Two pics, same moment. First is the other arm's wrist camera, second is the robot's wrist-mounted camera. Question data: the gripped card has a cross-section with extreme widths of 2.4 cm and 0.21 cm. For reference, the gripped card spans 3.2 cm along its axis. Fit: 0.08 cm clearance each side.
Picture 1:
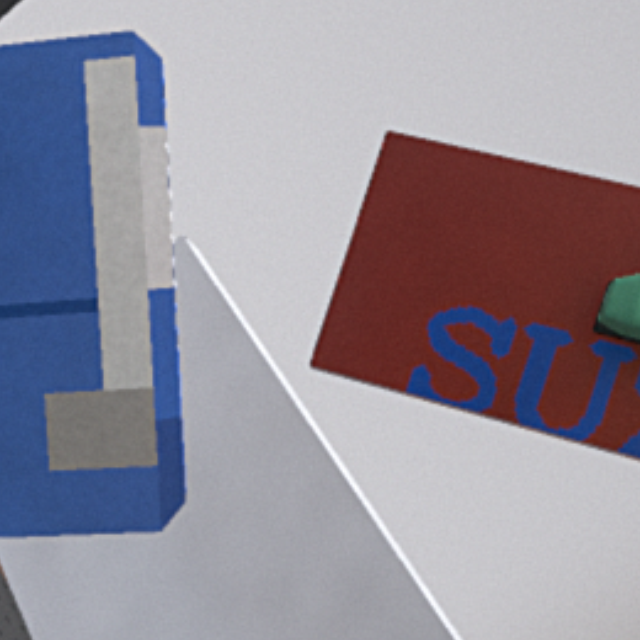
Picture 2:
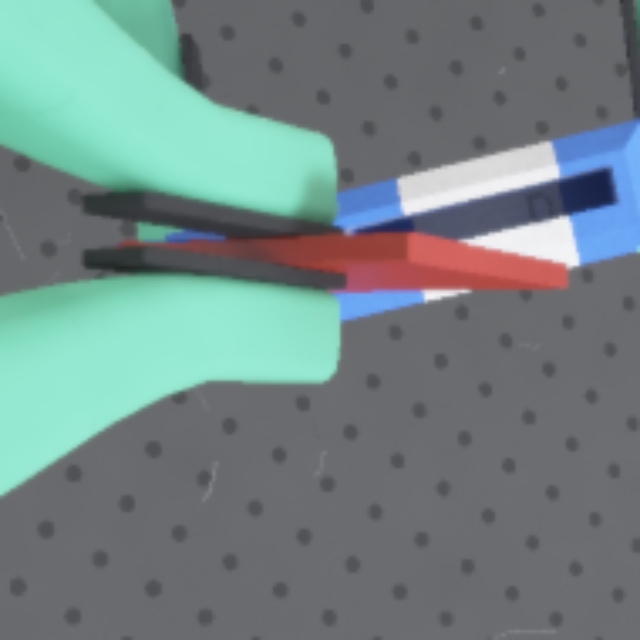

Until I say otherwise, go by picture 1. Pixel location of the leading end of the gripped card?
(347, 249)
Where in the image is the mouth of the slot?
(170, 213)
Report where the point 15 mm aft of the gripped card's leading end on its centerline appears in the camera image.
(506, 290)
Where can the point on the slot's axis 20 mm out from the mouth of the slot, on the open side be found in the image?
(388, 195)
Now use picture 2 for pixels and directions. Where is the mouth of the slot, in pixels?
(481, 216)
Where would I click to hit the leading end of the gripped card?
(435, 278)
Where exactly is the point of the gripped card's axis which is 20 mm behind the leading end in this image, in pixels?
(331, 263)
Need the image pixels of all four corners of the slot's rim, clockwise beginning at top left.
(344, 229), (611, 164), (620, 203), (353, 267)
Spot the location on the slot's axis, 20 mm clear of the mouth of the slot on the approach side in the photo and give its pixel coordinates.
(476, 212)
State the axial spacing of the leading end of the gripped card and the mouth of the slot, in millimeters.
17
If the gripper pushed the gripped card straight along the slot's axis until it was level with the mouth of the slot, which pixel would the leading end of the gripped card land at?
(443, 275)
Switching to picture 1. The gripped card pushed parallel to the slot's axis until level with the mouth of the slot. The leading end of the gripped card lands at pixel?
(174, 263)
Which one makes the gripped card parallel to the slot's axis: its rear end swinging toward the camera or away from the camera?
away
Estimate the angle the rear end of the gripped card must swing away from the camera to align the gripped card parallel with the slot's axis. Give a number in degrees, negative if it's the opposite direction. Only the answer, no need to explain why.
10
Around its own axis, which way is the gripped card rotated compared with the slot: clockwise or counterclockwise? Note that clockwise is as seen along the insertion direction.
clockwise
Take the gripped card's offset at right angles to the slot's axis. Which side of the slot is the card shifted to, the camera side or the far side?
The far side, 4 mm.
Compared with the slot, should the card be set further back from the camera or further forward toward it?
Further forward
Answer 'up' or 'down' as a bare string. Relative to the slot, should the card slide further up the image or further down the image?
up
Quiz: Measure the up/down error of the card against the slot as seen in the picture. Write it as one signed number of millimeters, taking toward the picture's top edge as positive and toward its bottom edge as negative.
-5 mm
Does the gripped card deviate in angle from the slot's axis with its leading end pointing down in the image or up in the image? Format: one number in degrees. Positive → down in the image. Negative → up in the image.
-19
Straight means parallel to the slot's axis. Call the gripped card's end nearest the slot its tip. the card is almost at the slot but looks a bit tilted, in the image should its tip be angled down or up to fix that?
its tip should be angled down.
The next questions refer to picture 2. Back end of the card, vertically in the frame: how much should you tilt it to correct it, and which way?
4°, down
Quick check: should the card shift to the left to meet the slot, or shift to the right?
It should shift to the right.
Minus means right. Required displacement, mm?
-4 mm
